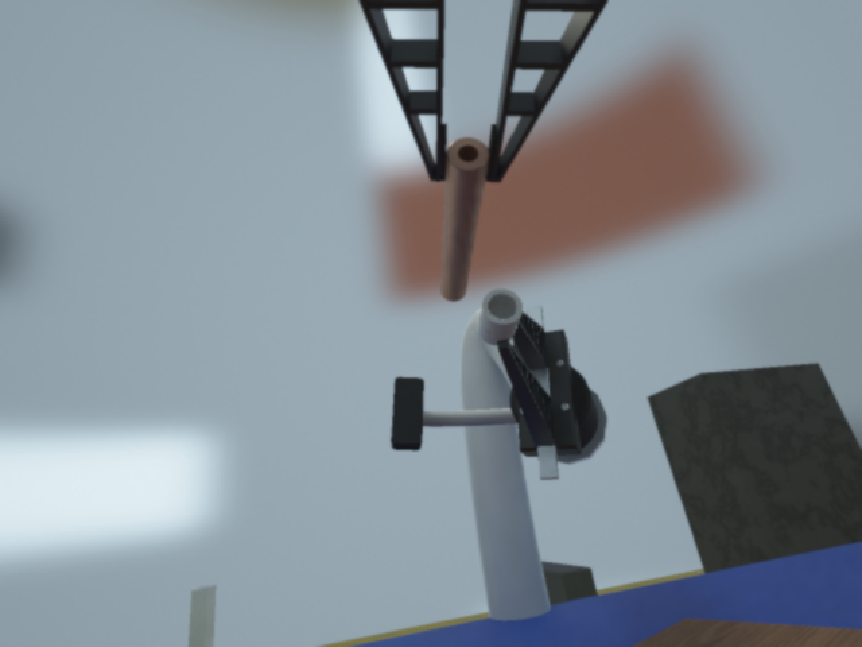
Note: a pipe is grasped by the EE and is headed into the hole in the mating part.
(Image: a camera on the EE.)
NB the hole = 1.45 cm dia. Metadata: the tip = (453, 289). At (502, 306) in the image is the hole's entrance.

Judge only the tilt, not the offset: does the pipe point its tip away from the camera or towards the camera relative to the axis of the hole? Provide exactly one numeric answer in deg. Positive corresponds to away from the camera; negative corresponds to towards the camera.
6
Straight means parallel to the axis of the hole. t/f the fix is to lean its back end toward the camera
false
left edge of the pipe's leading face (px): (440, 287)
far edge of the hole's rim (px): (504, 294)
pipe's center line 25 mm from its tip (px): (455, 265)
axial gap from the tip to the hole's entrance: 12 mm
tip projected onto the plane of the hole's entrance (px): (452, 301)
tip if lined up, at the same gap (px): (505, 294)
